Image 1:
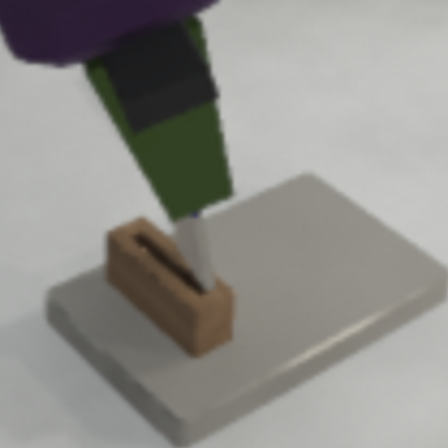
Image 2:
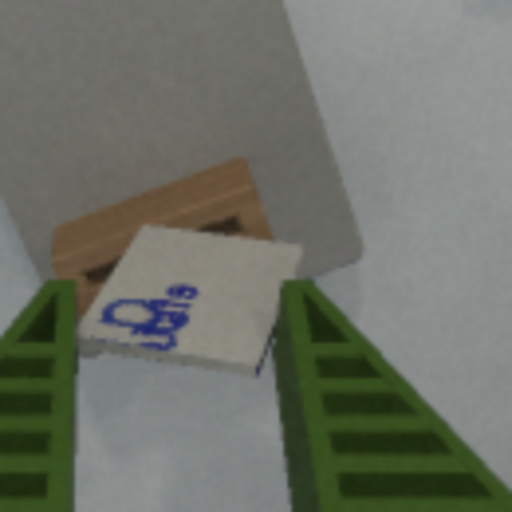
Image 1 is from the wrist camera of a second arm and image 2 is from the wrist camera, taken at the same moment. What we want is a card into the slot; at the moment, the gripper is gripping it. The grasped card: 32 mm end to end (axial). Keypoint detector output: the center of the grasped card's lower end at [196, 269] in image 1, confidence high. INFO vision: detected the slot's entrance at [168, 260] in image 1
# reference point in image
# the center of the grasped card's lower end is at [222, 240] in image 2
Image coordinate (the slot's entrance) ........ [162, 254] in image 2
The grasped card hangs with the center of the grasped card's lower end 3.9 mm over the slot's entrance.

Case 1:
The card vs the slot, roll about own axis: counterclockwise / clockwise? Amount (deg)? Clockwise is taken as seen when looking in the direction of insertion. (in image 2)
clockwise, 22 degrees
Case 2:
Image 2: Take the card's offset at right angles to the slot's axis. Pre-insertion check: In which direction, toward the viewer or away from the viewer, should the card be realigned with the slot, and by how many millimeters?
Away from the viewer, 2 mm
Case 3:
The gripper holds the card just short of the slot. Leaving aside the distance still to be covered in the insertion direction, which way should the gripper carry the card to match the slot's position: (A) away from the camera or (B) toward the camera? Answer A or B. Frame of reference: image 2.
A
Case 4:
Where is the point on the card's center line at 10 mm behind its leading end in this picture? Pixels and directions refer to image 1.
[188, 225]
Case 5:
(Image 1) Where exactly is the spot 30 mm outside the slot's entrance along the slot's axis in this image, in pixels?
[169, 145]
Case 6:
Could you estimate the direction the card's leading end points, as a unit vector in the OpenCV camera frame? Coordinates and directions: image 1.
[0.15, 0.92, 0.37]
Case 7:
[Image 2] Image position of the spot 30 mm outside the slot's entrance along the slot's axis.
[171, 344]
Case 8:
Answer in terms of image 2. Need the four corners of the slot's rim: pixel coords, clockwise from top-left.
[84, 274], [235, 218], [241, 233], [90, 289]
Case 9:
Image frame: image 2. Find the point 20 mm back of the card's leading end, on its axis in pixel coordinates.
[187, 308]
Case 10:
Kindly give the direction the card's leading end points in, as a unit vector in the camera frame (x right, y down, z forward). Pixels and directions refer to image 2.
[0.31, -0.51, 0.80]
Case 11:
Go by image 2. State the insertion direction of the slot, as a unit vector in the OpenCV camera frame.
[0.00, -0.44, 0.90]
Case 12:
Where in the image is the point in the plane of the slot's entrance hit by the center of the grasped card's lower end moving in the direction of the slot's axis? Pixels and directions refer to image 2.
[220, 231]
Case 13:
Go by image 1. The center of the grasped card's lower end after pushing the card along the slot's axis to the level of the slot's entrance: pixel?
[196, 283]
